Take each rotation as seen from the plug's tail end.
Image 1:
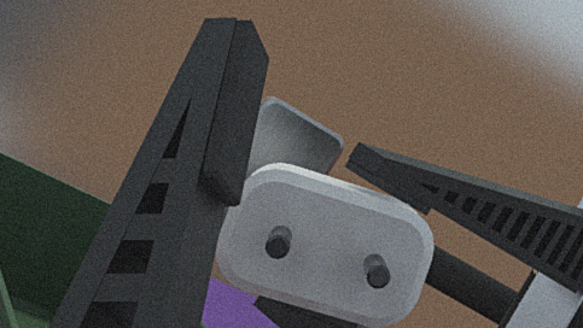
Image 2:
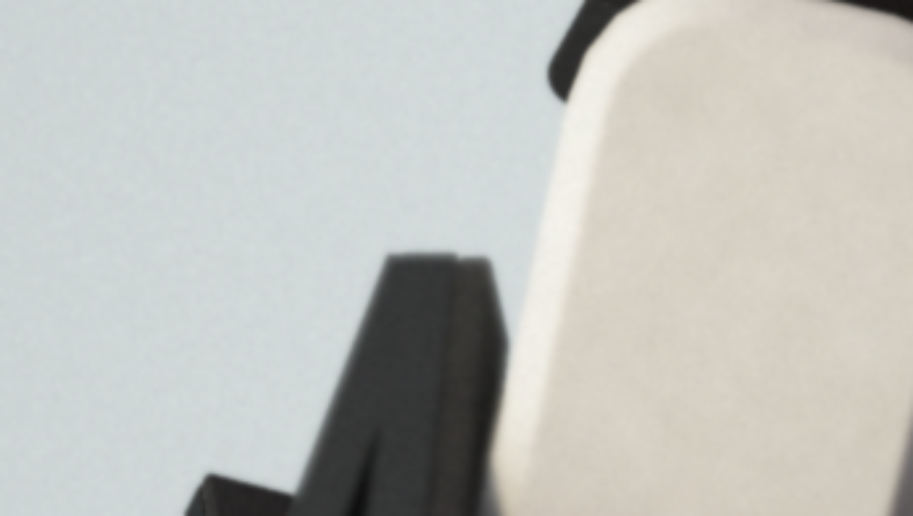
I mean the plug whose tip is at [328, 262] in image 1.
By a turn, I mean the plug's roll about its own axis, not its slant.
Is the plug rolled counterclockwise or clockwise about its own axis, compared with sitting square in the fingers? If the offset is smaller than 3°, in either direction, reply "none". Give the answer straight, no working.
Clockwise
